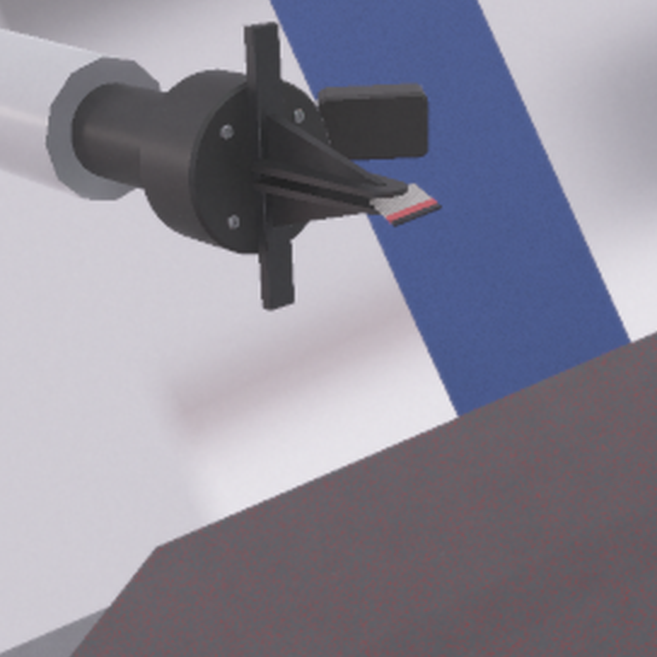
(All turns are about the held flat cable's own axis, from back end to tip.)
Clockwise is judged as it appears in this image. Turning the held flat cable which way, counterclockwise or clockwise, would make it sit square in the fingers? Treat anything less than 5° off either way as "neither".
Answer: clockwise
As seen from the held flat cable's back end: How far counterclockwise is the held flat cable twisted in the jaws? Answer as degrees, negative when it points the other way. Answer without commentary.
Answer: -16
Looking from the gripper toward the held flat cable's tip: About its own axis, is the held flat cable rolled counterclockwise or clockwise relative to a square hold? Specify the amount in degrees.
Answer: 16° clockwise
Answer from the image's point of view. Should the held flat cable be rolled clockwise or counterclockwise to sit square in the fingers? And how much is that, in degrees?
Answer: 16° clockwise
